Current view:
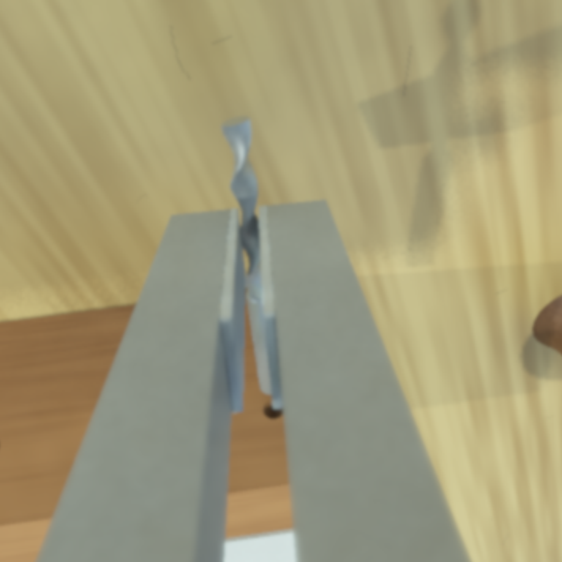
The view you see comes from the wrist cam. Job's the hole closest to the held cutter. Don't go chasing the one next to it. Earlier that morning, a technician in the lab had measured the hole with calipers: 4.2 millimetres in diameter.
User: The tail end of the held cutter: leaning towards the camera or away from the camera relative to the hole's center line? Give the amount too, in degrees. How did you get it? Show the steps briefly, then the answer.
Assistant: Leading end at [270, 386]
50 mm back along its center line: [244, 186]
If it were straight, that would be at [248, 177]
The difference has a component of 8.8 px towards the camera
At about 4.05 px/mm, that's 8.8 / 4.05 = 2.2 mm
Its tail end leans asin(2.2 / 50) = 3° that way, so its leading end points away from the camera
Answer: towards, 3°

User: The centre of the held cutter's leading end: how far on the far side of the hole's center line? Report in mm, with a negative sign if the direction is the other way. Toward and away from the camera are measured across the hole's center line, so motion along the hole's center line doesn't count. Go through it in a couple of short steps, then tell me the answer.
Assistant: Leading end at [270, 386], hole at [273, 409]
Gap along the axis ≈ 2.6 mm
Pushed straight in, it lands at [271, 394]
Its miss has a component of 15.0 px away from the camera
Scale that way ≈ 4.42 px/mm
Offset = 15.0 / 4.42 = 3.4 mm
Answer: 3.4

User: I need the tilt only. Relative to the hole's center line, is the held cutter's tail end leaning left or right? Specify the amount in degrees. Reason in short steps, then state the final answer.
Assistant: Leading end at [270, 386]
50 mm back along its center line: [244, 186]
If it were straight, that would be at [248, 177]
The difference has a component of 5.7 px left
At about 6.97 px/mm, that's 5.7 / 6.97 = 0.8 mm
Its tail end leans asin(0.8 / 50) = 1° that way, so its leading end points right
Answer: left, 1°

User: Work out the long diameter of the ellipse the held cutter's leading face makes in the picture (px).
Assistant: 20 px

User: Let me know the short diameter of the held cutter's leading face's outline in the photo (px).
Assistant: 18 px

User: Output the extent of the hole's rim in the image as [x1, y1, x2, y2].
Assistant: [262, 400, 284, 419]

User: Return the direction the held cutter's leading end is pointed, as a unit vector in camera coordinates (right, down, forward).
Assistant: [0.09, 0.75, 0.65]
